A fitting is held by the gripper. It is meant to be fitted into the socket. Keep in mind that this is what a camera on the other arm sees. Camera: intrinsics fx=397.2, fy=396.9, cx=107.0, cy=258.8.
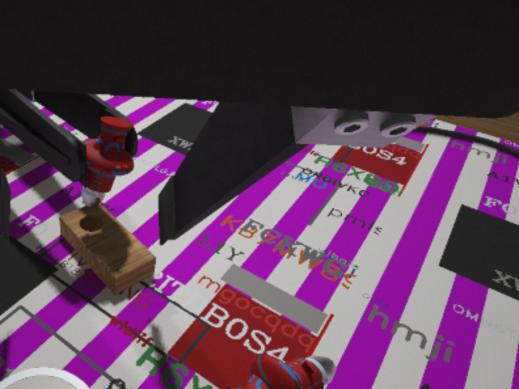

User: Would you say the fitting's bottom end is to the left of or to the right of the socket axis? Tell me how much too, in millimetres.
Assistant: 1 mm left
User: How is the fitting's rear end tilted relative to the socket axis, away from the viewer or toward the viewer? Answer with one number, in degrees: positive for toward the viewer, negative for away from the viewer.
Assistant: -9.3
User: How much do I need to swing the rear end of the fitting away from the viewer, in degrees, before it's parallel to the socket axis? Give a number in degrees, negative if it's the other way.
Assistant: -9.3
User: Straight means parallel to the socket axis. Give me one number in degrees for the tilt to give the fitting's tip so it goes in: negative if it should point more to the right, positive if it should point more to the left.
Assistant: -17.8°
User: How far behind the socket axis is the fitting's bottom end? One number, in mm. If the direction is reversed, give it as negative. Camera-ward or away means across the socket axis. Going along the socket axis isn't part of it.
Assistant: -5
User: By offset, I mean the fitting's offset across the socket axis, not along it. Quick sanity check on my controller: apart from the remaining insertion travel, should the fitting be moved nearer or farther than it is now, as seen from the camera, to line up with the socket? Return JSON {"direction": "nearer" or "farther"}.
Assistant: {"direction": "farther"}
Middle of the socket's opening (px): (91, 223)
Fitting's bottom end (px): (89, 203)
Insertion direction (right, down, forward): [-0.02, 0.68, 0.73]
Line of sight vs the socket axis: 48.1°
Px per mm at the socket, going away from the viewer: 1.2
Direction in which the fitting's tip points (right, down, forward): [-0.31, 0.76, 0.57]
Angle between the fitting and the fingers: 92.6°
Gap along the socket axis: 17 mm
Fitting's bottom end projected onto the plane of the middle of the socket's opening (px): (90, 229)
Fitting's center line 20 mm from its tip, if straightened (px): (88, 170)
